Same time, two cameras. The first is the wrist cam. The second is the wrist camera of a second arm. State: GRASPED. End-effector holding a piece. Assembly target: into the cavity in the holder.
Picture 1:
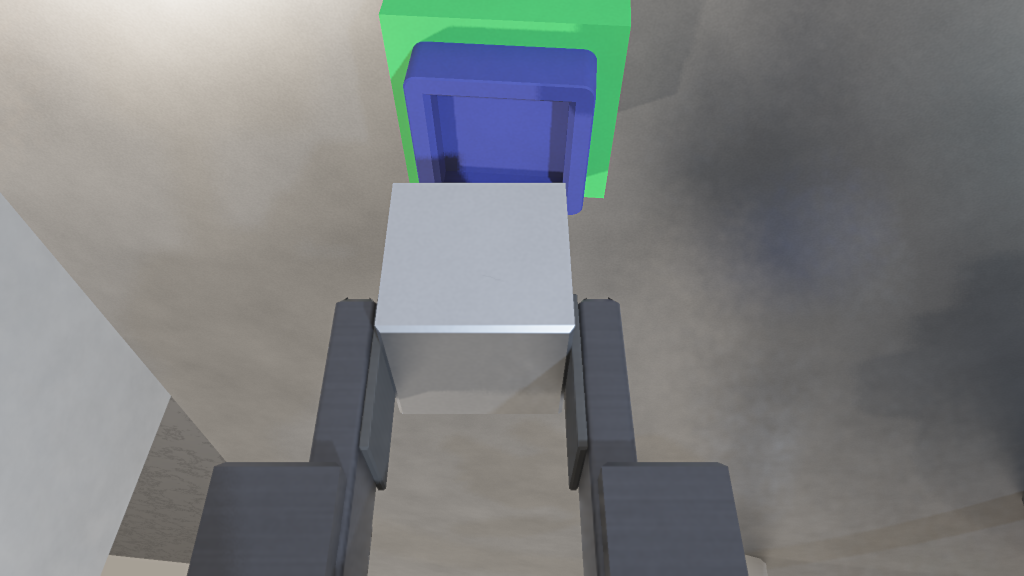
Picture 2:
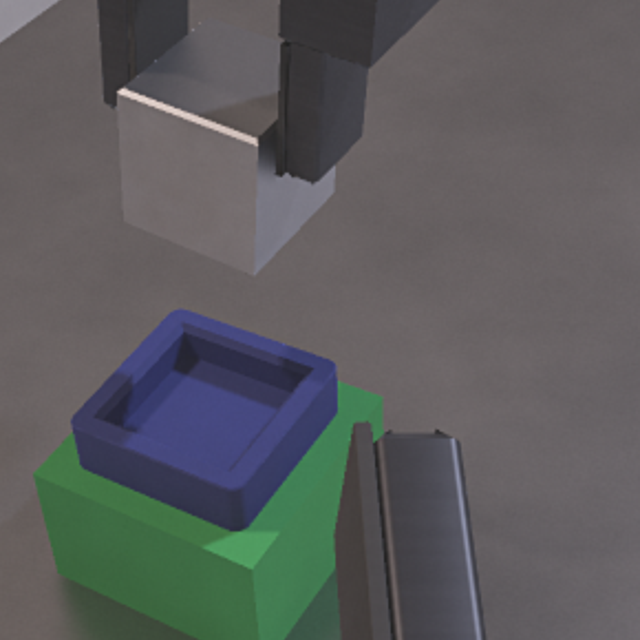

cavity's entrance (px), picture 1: (500, 153)
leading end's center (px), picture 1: (481, 234)
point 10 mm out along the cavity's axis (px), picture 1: (495, 184)
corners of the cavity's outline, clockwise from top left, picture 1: (429, 99), (569, 106), (561, 201), (441, 193)
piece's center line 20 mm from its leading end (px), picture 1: (479, 321)
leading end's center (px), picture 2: (229, 210)
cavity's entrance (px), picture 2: (204, 392)
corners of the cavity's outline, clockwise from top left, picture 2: (183, 327), (305, 370), (227, 465), (101, 415)
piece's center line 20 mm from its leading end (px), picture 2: (230, 126)
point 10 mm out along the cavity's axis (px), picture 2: (199, 357)
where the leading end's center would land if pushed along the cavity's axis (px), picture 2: (243, 350)
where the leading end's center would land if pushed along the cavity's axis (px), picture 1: (500, 104)
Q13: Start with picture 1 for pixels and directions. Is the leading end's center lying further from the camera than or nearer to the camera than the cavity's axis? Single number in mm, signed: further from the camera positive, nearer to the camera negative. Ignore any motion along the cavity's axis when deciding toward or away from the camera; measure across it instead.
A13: -15.2
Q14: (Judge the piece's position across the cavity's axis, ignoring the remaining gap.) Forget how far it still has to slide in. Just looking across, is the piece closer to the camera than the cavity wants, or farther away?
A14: closer
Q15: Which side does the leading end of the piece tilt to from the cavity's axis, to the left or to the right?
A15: left
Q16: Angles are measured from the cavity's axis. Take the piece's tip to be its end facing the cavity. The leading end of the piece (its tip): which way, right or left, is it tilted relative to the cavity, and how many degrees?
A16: Left, 5.1°
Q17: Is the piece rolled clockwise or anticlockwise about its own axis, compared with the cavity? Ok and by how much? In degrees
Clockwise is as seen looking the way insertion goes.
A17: 0.6° clockwise
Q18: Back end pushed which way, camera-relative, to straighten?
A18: Away from the camera.
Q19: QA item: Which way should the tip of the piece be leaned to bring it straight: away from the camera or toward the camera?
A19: The tip should be leaned 1.8° toward the camera.
